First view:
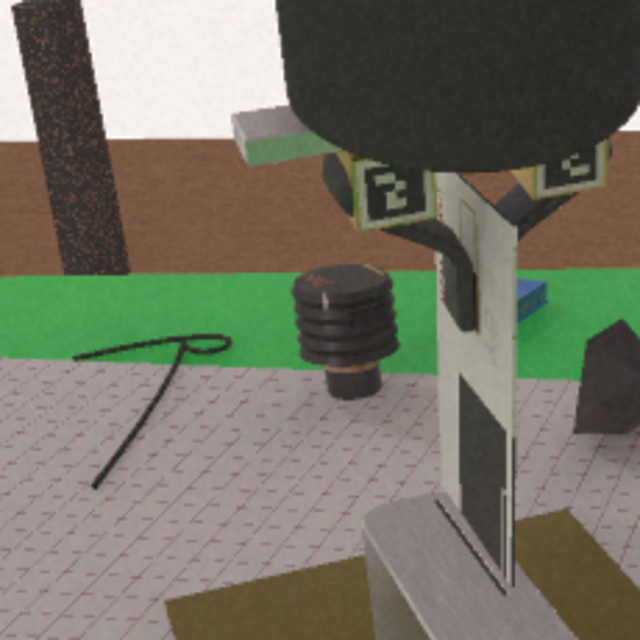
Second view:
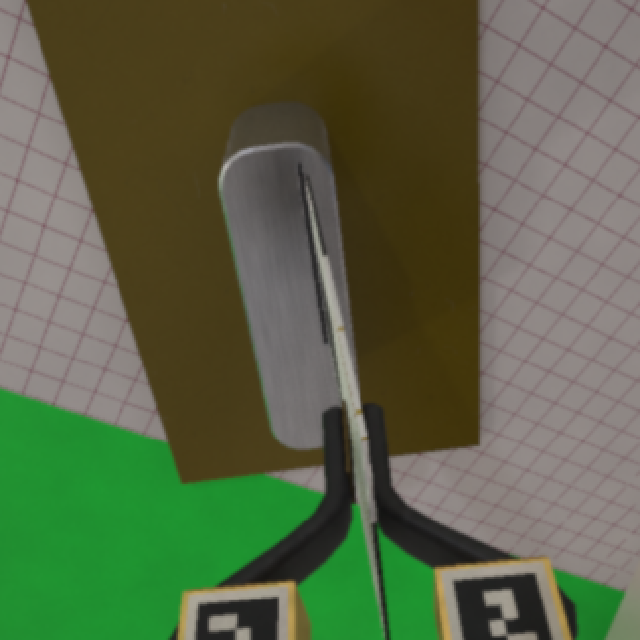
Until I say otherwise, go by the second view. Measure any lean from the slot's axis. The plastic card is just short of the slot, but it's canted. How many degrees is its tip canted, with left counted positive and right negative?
+4°
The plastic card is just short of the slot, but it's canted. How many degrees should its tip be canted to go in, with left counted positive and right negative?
-4°
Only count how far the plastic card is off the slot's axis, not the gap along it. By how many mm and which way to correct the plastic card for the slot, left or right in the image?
2 mm left
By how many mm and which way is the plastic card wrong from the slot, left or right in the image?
2 mm right
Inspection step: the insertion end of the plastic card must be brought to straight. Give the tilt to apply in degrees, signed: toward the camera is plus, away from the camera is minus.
-3°
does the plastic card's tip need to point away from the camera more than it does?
yes
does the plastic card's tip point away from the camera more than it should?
no
